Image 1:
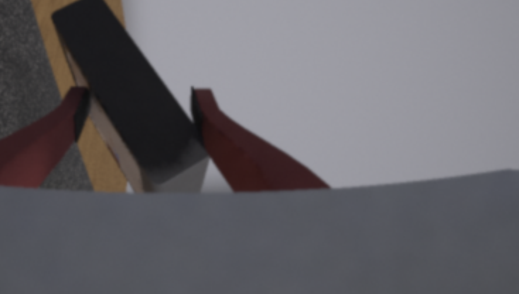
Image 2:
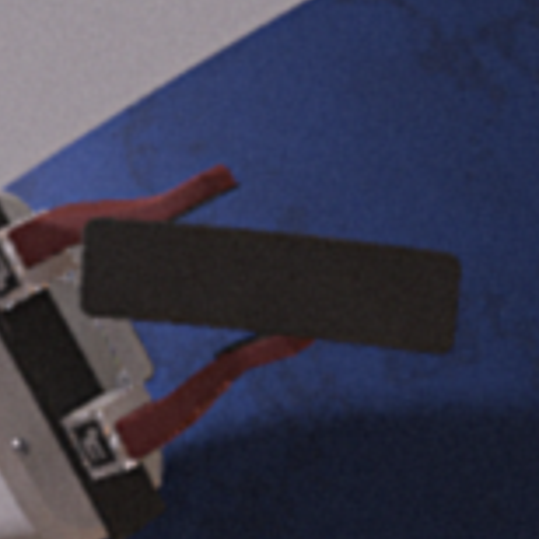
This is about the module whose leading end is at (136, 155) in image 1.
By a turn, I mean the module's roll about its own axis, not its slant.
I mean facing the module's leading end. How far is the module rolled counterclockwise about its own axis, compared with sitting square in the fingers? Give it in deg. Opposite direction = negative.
-31.9
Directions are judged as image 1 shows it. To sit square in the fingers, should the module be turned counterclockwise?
No
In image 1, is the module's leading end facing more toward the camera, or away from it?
Away
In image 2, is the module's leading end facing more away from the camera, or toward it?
Toward
